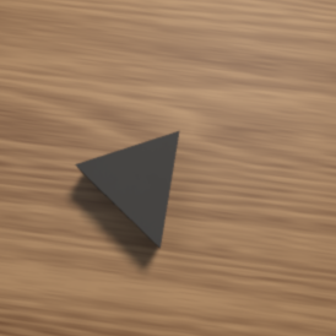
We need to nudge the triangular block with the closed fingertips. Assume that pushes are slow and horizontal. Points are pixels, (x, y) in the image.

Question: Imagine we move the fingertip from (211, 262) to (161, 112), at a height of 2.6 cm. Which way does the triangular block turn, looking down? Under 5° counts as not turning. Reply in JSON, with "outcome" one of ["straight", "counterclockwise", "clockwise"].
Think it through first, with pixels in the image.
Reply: In the image, it goes mostly up.
The center of mass is at (138, 184).
The push's line passes right of the center of mass.
Pushing up, right of the center of mass, turns it counterclockwise.
Answer: {"outcome": "counterclockwise"}
